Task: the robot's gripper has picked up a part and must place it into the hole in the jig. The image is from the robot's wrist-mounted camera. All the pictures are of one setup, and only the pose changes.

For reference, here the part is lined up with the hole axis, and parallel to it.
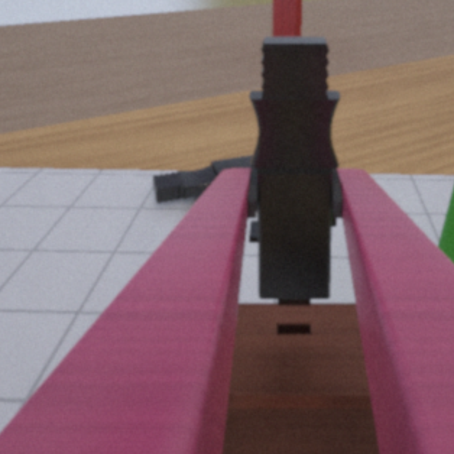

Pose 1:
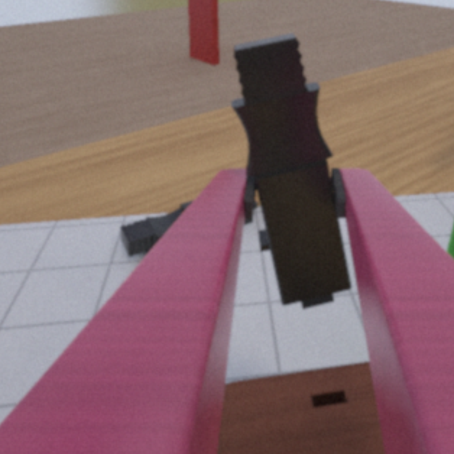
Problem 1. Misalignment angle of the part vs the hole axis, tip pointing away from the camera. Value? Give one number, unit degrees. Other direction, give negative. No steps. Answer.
-1.0
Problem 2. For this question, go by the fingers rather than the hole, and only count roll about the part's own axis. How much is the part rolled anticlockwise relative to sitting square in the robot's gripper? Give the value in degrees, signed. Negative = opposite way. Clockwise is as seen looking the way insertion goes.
5.7
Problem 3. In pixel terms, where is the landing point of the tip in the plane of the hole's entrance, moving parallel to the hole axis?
(316, 387)

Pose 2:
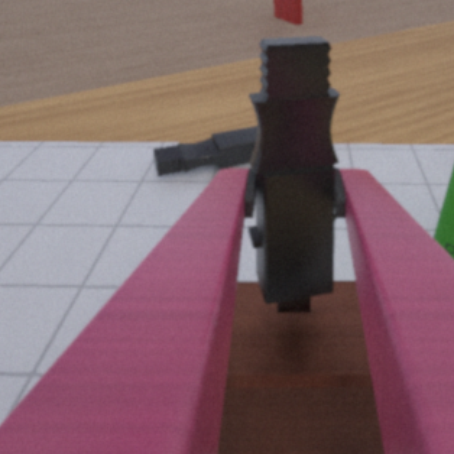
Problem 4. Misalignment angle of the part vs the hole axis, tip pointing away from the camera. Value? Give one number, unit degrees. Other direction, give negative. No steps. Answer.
-4.1
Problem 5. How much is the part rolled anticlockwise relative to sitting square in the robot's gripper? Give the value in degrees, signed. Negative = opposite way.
13.6
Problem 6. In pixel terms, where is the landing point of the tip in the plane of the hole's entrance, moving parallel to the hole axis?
(294, 311)

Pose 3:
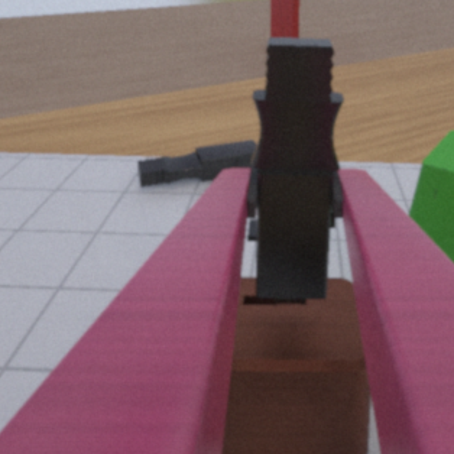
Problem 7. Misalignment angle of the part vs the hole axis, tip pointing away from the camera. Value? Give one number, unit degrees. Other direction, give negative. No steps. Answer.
0.8
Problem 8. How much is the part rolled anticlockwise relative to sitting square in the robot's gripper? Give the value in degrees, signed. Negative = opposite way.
0.0
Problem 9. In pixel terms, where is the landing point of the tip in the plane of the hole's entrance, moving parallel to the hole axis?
(289, 316)

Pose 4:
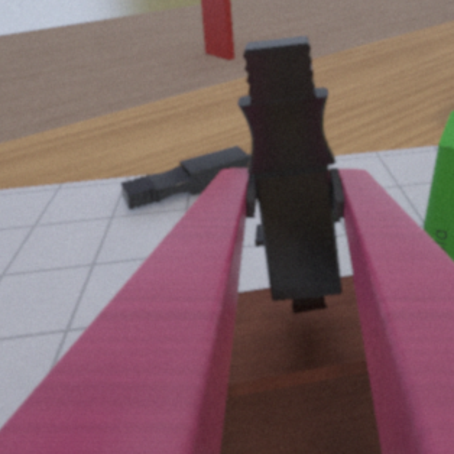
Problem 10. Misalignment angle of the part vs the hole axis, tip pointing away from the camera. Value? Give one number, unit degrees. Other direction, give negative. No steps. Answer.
0.6
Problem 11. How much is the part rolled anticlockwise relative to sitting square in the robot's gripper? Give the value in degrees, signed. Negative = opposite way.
0.1
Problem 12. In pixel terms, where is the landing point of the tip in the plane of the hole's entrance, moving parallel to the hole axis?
(308, 310)

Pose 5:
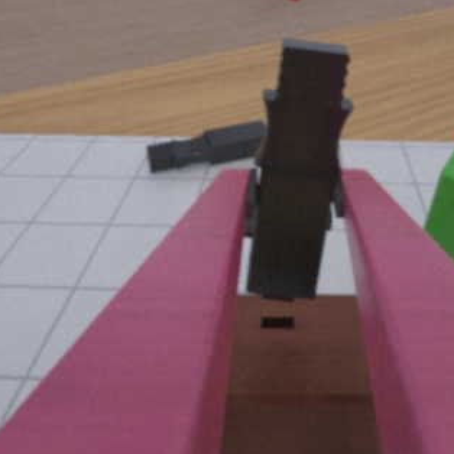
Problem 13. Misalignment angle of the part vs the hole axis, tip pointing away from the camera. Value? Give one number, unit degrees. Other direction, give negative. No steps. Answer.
-3.4
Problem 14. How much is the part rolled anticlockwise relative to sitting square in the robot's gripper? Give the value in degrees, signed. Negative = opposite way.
0.2
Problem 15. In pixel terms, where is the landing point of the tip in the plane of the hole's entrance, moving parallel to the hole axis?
(278, 326)

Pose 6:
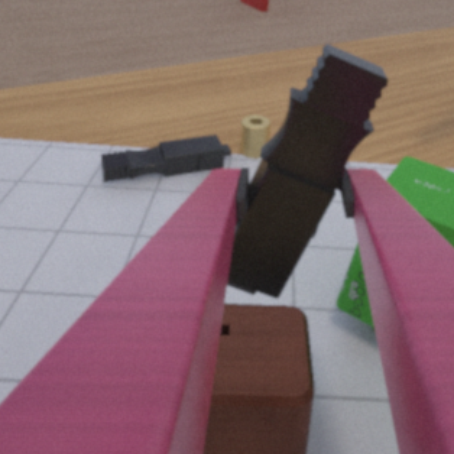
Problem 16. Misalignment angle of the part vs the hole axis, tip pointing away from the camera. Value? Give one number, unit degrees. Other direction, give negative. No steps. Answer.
1.3
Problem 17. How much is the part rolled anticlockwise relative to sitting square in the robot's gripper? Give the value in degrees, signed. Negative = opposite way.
-0.2
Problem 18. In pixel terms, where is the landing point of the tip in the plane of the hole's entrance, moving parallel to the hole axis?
(235, 357)

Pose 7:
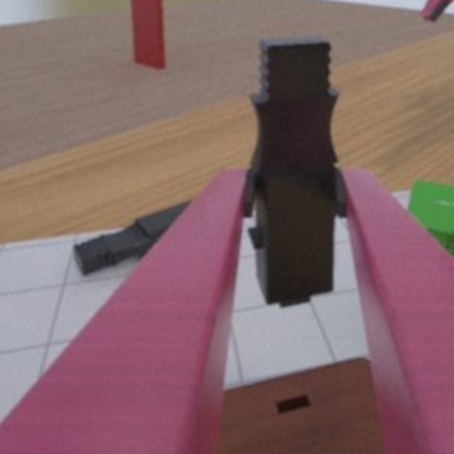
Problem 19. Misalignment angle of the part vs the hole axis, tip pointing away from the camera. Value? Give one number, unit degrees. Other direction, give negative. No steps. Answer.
0.1
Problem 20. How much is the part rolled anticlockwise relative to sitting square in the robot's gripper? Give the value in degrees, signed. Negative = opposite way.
16.1
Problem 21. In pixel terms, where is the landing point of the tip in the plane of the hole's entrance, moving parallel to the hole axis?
(293, 403)
